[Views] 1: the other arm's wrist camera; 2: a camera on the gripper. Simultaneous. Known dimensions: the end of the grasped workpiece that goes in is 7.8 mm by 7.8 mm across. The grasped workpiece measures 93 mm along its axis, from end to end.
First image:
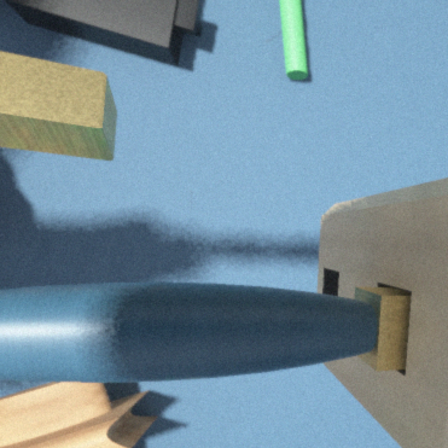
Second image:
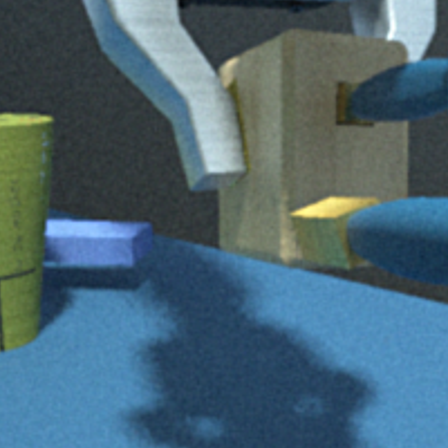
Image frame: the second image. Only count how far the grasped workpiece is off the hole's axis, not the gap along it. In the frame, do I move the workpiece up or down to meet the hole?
up
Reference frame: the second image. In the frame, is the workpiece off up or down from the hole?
down
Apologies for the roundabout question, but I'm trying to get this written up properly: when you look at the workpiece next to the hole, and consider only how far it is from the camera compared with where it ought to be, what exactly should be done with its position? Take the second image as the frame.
Move it farther from the camera
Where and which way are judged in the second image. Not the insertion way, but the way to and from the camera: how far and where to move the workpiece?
22.5 mm farther from the camera
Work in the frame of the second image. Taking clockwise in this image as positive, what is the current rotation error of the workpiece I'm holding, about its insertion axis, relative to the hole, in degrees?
-20°
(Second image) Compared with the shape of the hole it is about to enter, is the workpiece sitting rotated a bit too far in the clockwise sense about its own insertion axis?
No
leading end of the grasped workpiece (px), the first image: x=110, y=119
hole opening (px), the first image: x=329, y=296
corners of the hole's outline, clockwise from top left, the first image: x=324, y=268, x=338, y=273, x=335, y=326, x=321, y=316
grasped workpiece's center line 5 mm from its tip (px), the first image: x=62, y=111
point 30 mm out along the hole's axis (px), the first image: x=114, y=292
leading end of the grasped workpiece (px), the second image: x=316, y=228
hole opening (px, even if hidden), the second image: x=354, y=218
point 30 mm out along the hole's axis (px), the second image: x=432, y=223
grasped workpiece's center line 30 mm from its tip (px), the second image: x=413, y=238
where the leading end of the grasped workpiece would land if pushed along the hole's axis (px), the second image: x=253, y=222
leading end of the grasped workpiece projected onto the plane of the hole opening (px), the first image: x=336, y=156
